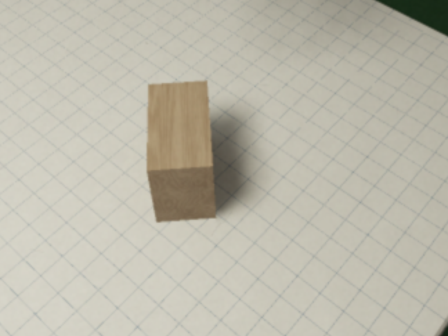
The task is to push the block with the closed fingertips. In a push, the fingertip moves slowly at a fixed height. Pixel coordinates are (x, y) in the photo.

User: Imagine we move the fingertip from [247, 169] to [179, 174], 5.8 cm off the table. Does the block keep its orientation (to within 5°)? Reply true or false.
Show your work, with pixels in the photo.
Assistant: In the photo, it goes mostly left.
The center of mass is at [181, 150]. Projected to the push's height, it's at [179, 129].
The push's line passes below the center of mass.
Pushing left, below the center of mass, turns it clockwise.
Answer: false
